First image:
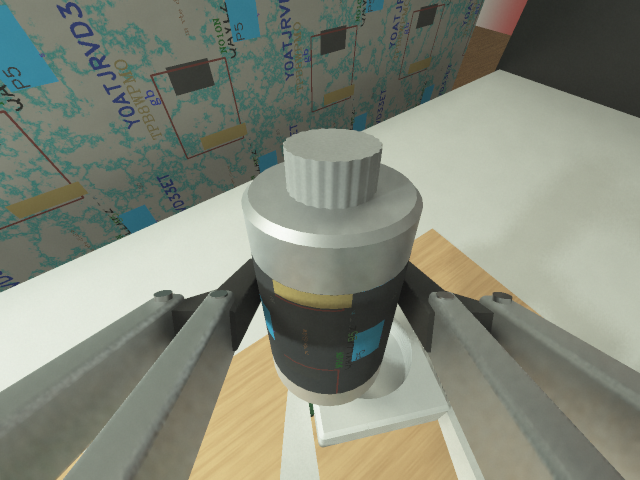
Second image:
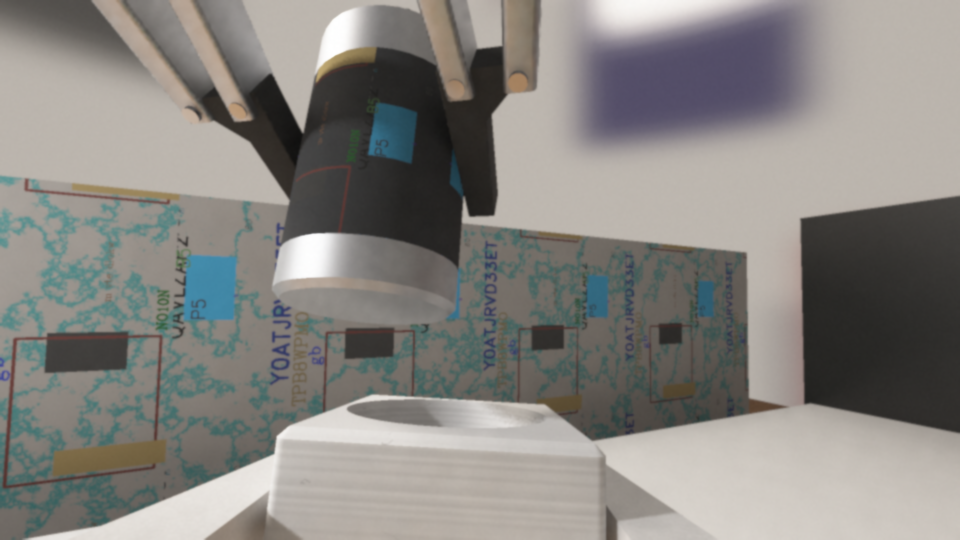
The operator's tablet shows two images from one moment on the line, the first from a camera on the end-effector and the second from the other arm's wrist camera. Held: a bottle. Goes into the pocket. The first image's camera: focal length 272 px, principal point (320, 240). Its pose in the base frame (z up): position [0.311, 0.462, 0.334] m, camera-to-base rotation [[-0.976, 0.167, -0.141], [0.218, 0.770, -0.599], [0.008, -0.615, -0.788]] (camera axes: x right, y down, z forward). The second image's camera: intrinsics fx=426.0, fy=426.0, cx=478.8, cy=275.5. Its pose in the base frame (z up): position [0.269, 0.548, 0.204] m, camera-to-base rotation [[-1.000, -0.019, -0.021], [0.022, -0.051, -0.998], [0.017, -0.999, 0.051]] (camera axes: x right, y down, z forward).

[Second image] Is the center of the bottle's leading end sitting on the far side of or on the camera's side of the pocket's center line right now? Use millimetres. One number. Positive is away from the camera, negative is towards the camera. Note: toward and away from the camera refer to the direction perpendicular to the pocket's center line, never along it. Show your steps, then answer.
The second image: leading end at (367, 309), pocket at (448, 410)
The first image: leading end at (327, 349), pocket at (361, 343)
Let g be the gap along the axis, d the offset away from the second image's camera, and s the offset to the right in the second image
s ≈ -25.7 mm
In the second image it looks 26.3 mm out along the axis: 0.99 g + 0.13 d + 0.01 s = 26.3
In the first image it looks -14.3 mm across the axis (right is positive): -0.66 d + 0.75 s = -14.3
Solving: g = 27.8 mm, d = -7.5 mm
=> -7.5
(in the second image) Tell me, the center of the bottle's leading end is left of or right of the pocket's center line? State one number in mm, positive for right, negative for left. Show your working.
Leading end at (367, 309), pocket at (448, 410)
Gap along the axis ≈ 27.8 mm
Pushed straight in, it lands at (356, 411)
Its miss has a component of 91.0 px left
Scale that way ≈ 3.54 px/mm
Offset = 91.0 / 3.54 = 25.7 mm
=> -25.7
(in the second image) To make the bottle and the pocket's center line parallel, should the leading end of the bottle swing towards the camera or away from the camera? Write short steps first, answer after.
Leading end at (367, 309)
50 mm back along its center line: (387, 156)
If it were straight, that would be at (383, 146)
The difference has a component of 8.2 px away from the camera
At about 1.47 px/mm, that's 8.2 / 1.47 = 5.6 mm
Its rear end leans asin(5.6 / 50) = 6° that way, so its leading end points towards the camera
=> away
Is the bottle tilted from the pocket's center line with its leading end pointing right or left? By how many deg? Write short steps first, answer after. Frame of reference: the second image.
Leading end at (367, 309)
50 mm back along its center line: (387, 156)
If it were straight, that would be at (383, 146)
The difference has a component of 2.8 px right
At about 3.28 px/mm, that's 2.8 / 3.28 = 0.9 mm
Its rear end leans asin(0.9 / 50) = 1° that way, so its leading end points left
=> 1 degree left
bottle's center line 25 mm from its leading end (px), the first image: (328, 317)
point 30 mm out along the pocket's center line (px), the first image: (368, 317)
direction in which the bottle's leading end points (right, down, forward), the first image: [0.00, 0.79, 0.61]
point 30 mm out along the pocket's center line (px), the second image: (454, 310)
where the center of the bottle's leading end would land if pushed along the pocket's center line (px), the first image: (325, 372)
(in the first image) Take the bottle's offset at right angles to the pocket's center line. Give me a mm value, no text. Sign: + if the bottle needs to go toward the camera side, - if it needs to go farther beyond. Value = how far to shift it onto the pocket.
-21.0
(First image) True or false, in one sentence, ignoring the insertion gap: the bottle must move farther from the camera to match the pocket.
True, it must move farther from the camera.
